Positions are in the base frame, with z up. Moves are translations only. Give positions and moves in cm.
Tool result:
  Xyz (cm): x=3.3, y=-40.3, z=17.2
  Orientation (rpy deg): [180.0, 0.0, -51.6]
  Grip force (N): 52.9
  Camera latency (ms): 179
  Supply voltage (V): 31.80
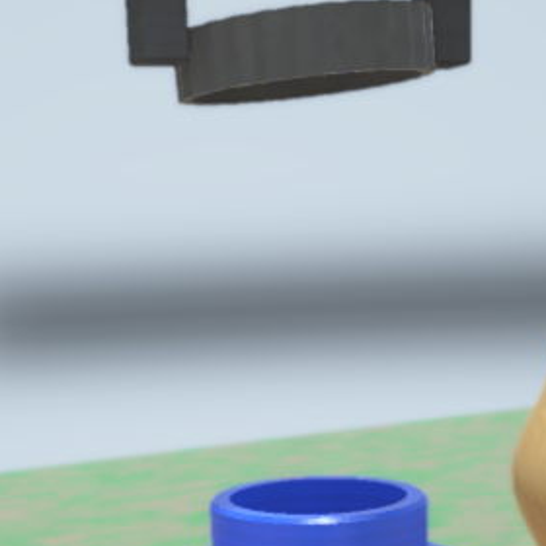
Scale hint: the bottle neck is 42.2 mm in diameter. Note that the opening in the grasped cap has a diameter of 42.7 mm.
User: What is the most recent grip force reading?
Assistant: 52.9 N
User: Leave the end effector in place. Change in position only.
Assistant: x=0.0, y=0.0, z=0.0
